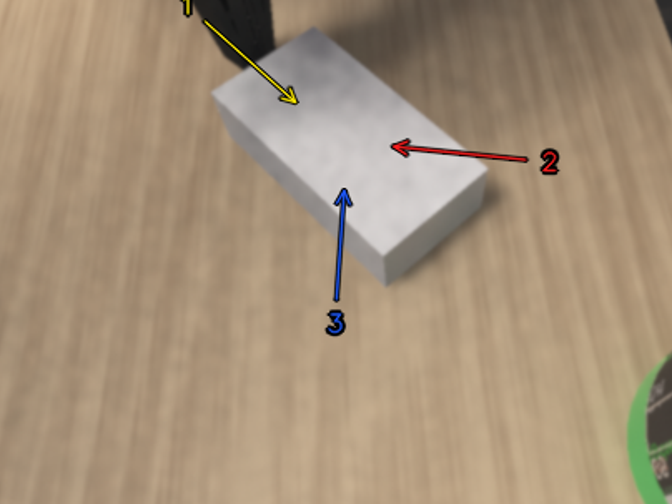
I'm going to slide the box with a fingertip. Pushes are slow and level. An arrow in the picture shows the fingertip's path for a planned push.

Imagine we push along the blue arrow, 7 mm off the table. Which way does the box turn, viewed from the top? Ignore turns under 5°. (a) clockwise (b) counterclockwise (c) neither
b
